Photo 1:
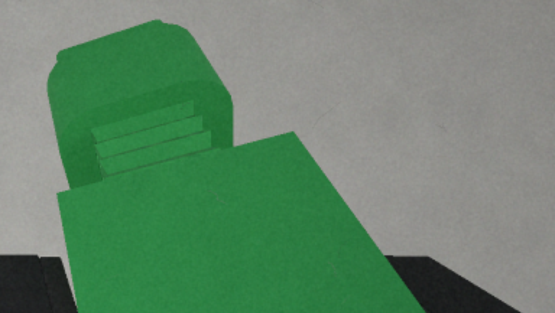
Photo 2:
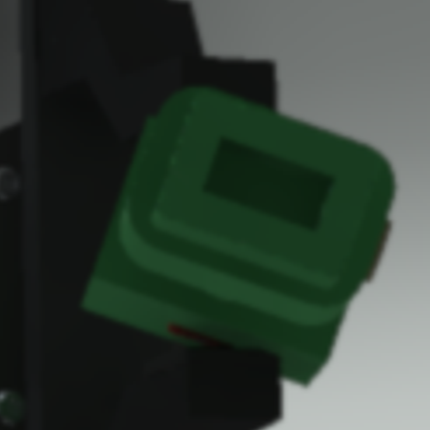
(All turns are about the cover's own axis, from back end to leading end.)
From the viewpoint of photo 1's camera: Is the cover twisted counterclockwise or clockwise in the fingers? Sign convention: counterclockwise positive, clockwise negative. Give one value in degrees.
20
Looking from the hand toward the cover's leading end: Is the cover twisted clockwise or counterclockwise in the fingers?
counterclockwise
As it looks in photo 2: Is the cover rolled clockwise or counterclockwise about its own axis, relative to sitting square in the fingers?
clockwise
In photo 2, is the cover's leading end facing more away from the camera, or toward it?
toward
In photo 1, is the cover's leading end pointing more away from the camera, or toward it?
away
